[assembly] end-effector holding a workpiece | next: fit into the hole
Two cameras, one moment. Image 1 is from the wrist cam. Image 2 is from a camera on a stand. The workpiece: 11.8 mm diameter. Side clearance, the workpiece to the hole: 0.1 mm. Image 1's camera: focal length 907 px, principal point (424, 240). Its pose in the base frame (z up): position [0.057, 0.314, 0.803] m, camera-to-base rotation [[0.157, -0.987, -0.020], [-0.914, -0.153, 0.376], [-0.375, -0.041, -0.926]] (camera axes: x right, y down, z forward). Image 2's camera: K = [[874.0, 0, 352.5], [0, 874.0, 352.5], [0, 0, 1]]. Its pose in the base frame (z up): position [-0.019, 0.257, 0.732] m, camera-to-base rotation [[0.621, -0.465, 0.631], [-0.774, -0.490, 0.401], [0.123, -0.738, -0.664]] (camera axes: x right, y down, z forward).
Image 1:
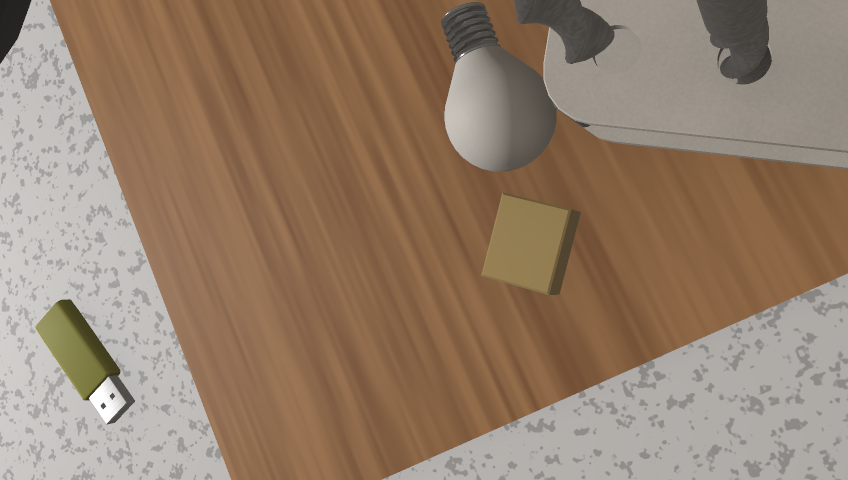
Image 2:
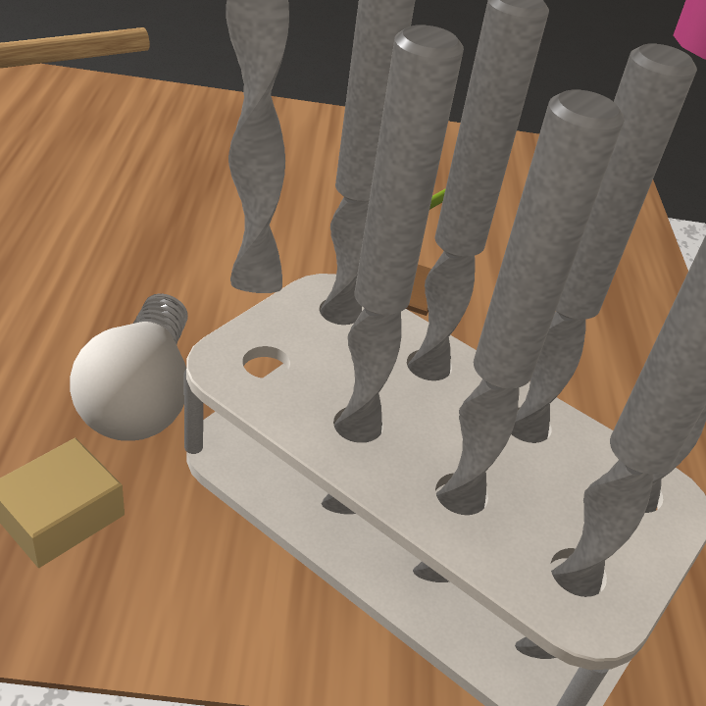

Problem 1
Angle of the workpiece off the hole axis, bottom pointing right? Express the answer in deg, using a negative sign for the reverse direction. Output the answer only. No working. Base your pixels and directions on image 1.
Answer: 5
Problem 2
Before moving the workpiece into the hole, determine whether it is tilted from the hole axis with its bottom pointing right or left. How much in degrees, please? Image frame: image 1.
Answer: Right, 5°
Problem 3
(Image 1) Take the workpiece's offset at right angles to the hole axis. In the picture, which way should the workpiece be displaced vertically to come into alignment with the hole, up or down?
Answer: Up
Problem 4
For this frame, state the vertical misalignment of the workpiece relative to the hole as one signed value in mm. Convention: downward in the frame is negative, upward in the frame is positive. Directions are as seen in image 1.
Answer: -5.7 mm
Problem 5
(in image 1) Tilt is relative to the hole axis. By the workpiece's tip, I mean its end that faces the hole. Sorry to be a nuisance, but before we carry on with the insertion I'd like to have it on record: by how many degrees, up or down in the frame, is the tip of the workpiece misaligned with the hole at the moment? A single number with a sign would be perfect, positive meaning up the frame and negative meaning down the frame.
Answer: -2°
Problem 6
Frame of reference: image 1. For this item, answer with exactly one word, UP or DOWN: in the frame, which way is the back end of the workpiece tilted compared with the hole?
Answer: UP
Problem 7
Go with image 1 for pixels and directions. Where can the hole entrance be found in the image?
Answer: (616, 49)
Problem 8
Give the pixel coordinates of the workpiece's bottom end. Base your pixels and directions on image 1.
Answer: (590, 45)
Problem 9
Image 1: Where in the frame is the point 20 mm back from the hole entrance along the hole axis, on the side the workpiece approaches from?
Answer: (600, 28)
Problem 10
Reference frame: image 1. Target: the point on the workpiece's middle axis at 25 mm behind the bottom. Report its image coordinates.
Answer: (553, 11)
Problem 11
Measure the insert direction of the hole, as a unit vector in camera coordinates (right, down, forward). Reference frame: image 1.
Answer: [0.37, 0.04, 0.93]
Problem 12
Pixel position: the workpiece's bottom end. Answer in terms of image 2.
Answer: (256, 286)
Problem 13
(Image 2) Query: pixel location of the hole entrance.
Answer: (266, 362)
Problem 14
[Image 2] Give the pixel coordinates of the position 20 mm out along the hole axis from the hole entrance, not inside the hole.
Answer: (271, 300)
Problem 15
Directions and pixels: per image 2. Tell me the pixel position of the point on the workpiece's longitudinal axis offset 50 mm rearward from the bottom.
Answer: (257, 70)
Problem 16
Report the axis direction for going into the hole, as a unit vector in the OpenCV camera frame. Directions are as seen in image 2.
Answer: [-0.12, 0.74, 0.66]
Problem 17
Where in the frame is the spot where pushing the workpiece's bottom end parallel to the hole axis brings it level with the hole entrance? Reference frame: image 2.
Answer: (251, 373)
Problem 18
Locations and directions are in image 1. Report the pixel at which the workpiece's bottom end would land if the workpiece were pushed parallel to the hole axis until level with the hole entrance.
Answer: (613, 72)
